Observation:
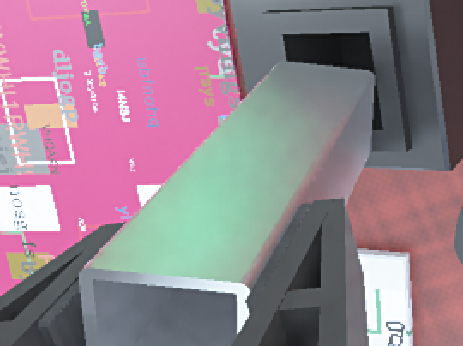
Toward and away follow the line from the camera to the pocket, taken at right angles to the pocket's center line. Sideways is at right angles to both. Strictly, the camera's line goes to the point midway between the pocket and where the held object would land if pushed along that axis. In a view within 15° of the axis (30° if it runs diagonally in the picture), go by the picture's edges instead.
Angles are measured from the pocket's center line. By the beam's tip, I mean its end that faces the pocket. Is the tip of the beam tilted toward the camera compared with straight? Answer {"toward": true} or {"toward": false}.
{"toward": false}
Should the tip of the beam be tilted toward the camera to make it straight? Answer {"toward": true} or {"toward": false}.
{"toward": true}
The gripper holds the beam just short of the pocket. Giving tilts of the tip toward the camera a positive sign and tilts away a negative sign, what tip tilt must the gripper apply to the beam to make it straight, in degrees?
+11°
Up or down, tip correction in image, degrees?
Down 14°
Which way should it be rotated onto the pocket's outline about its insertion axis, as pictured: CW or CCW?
CCW
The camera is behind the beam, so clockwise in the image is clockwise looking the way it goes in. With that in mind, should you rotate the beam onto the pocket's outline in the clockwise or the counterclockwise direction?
Rotate it in the counterclockwise direction.
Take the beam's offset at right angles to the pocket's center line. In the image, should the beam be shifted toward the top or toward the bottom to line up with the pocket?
Toward the top
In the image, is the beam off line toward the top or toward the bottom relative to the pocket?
Toward the bottom
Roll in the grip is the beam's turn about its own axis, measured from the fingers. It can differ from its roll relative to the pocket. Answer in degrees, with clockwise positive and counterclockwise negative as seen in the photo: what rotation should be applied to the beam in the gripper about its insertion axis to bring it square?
-15°
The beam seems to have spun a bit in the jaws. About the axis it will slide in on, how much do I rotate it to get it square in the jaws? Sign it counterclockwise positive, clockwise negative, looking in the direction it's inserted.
15°
